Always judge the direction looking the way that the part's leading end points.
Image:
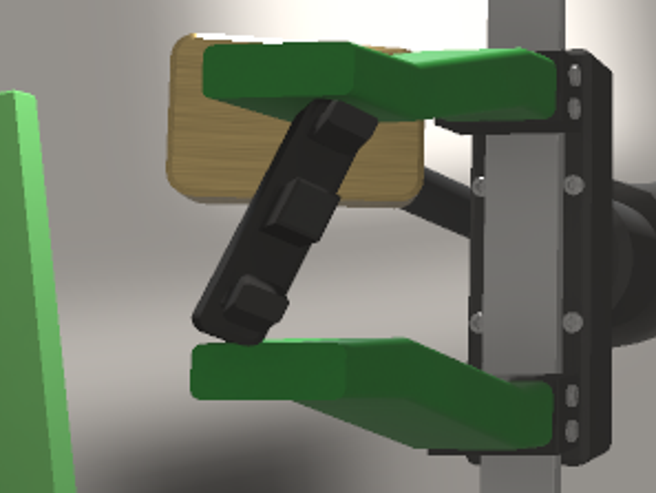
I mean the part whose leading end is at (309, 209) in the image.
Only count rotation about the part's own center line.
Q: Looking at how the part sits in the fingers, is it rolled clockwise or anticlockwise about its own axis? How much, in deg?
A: anticlockwise, 23 degrees
